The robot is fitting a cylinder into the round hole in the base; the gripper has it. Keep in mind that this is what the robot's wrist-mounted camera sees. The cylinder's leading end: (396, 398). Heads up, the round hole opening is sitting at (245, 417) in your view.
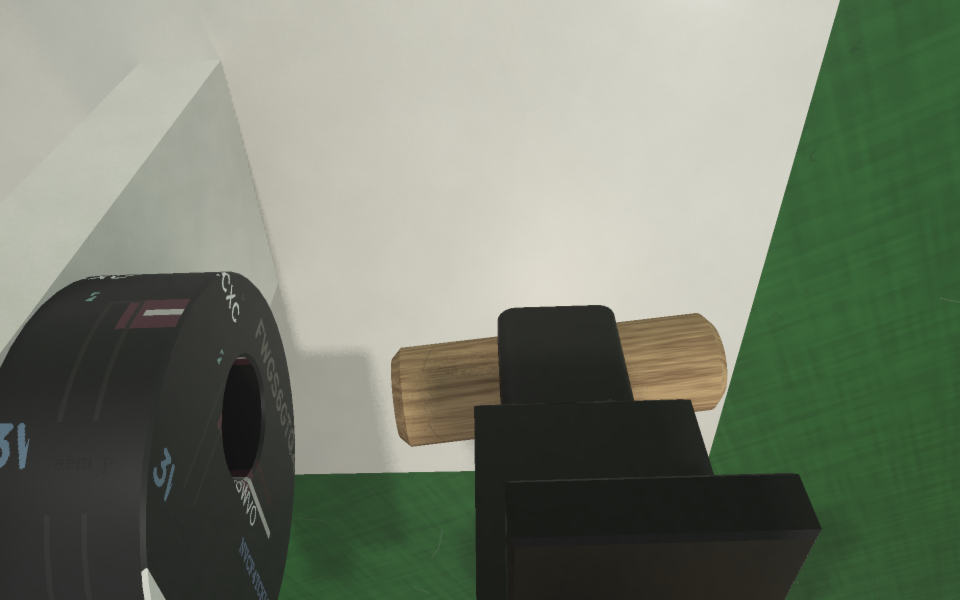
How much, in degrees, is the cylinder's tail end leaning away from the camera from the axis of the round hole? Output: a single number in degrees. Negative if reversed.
+2
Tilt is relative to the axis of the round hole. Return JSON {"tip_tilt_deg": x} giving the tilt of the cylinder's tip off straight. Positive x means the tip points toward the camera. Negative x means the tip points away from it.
{"tip_tilt_deg": 2}
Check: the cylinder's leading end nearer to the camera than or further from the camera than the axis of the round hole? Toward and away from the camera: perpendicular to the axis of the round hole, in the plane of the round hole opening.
nearer
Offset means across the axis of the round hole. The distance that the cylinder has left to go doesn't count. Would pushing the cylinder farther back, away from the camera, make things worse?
No
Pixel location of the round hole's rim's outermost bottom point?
(244, 480)
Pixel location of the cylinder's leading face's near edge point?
(392, 397)
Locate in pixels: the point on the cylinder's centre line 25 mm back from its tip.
(520, 383)
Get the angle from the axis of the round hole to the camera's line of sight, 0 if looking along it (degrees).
71
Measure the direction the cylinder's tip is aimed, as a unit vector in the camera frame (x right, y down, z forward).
[-0.99, 0.11, -0.04]
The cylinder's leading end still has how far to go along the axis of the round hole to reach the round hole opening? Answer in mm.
31.7 mm
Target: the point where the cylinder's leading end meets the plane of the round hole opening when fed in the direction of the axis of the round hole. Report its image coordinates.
(239, 402)
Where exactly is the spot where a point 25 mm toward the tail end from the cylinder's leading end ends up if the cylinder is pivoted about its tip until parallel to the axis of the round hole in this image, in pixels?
(521, 394)
